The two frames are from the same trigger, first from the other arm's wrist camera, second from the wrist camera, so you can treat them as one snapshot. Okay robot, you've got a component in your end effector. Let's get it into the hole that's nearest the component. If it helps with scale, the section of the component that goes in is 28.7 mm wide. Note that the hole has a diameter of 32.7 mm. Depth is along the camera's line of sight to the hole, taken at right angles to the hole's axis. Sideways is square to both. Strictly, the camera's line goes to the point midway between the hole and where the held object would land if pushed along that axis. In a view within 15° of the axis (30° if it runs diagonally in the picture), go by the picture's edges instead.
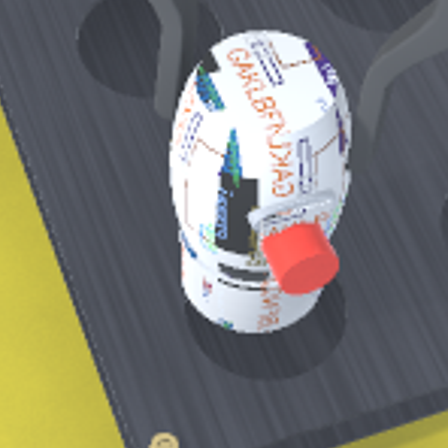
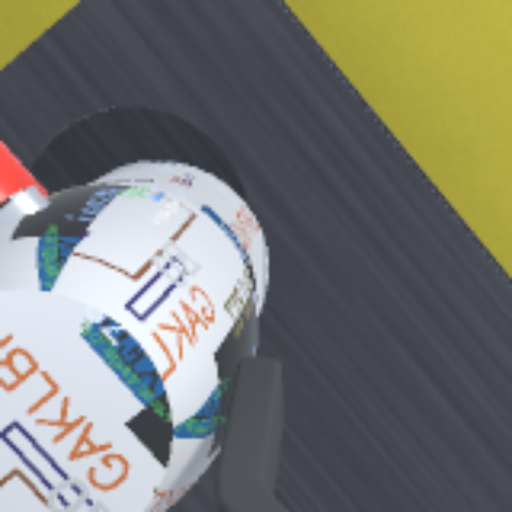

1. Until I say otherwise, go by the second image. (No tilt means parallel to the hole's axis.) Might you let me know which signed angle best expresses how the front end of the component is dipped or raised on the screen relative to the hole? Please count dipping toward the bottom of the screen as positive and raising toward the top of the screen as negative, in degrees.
-6°

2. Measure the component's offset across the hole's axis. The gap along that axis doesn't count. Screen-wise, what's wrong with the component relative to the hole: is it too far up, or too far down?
It's too far down on the screen.

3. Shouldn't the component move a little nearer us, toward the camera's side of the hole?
No

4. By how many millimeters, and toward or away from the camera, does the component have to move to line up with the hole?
2 mm away from the camera.
